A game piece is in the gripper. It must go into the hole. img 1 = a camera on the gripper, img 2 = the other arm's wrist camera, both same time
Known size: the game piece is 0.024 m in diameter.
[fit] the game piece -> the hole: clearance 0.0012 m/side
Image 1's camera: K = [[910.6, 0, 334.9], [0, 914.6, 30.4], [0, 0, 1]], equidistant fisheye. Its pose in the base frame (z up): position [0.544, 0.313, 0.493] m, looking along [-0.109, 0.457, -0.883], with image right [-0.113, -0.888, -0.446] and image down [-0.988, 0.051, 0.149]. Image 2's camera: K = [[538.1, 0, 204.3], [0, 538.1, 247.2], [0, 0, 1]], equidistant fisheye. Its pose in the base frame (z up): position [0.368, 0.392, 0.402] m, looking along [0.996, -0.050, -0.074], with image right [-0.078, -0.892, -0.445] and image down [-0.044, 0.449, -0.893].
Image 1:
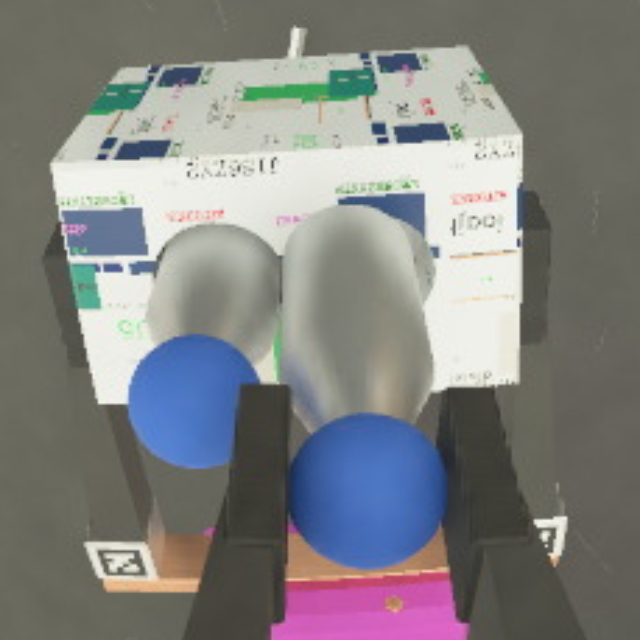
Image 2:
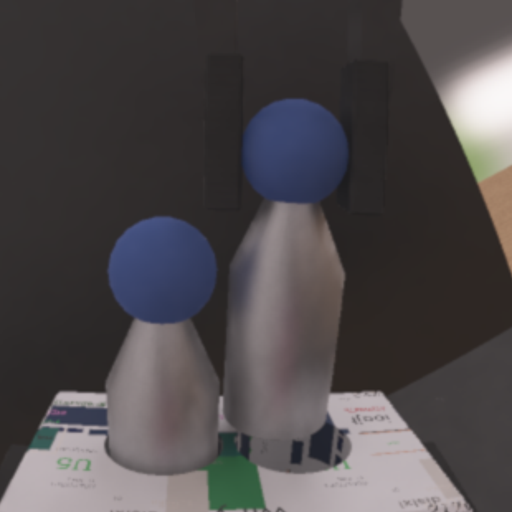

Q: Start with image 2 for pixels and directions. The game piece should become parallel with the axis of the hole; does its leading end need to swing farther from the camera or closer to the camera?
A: Closer
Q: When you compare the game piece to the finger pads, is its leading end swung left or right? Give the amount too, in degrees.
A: 1.1 deg left
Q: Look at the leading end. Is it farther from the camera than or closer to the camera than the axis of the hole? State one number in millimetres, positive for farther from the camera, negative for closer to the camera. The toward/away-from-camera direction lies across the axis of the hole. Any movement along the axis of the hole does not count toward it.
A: 5.3
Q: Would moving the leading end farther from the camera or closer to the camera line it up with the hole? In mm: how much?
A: 5.3 mm closer
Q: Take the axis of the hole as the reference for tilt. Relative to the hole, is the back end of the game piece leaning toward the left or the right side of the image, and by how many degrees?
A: Toward the right side, 1.5 degrees
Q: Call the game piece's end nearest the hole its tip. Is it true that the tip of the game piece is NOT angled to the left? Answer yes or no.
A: no
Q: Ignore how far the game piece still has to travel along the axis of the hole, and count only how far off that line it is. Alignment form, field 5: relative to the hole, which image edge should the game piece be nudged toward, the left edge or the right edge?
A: Right edge
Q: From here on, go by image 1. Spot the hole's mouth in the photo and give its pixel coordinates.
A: [368, 274]
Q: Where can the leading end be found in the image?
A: [347, 258]
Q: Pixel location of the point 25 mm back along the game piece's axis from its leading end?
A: [354, 340]
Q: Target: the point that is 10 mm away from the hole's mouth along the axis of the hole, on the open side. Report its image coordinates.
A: [370, 300]
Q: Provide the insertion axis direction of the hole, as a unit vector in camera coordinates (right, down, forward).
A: [-0.02, -0.23, 0.97]
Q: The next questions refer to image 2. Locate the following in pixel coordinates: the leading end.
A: [274, 412]
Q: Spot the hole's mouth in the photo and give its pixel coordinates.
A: [293, 442]
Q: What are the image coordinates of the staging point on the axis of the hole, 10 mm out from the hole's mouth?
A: [297, 402]
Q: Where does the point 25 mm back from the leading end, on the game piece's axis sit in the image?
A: [283, 312]
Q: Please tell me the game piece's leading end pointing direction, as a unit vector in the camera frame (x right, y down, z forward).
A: [-0.03, 0.97, 0.25]
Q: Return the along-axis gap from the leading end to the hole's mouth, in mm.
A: 4.4
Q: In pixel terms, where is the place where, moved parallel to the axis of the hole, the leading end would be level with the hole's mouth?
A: [273, 429]
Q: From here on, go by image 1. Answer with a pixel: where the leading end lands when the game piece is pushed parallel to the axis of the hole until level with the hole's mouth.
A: [346, 248]
